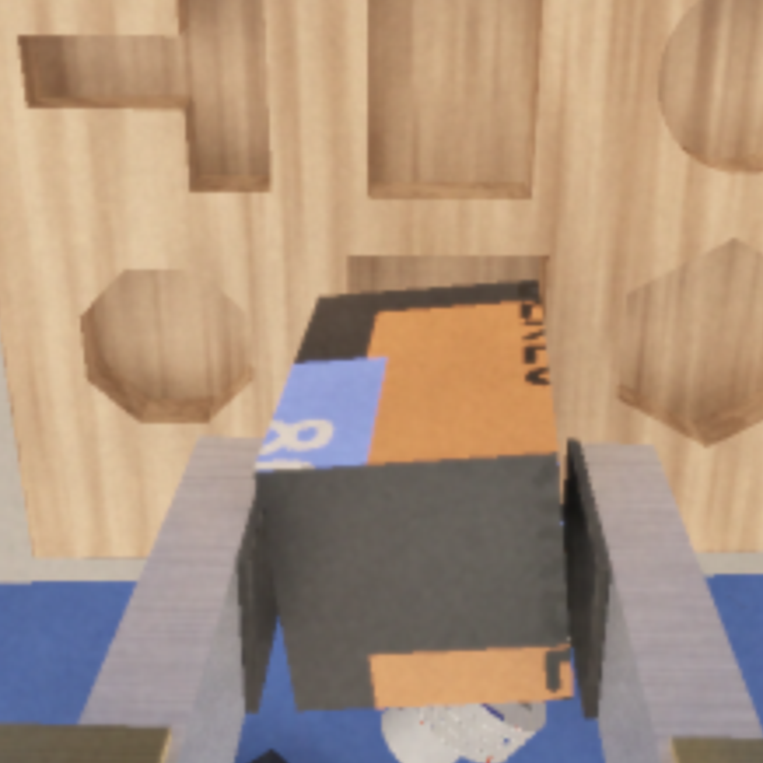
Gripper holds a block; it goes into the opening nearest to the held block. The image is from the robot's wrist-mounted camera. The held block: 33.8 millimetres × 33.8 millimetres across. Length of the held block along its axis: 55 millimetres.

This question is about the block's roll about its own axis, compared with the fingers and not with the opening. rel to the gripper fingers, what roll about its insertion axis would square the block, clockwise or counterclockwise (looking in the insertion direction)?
clockwise

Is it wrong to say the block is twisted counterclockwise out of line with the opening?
No

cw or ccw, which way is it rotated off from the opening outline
ccw

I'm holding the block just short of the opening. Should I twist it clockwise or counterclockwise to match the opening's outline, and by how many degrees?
Clockwise, 7 degrees.

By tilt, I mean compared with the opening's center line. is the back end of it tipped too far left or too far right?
left

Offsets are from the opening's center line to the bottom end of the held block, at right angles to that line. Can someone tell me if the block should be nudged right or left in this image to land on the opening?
It should be nudged right.

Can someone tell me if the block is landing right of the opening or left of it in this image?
It's landing left of it.

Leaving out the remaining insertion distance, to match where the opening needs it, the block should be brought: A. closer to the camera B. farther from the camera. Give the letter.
B

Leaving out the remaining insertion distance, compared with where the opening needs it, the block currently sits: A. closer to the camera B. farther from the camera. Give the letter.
A

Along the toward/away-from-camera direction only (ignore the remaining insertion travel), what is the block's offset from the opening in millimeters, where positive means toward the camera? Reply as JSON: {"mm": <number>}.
{"mm": 5.8}
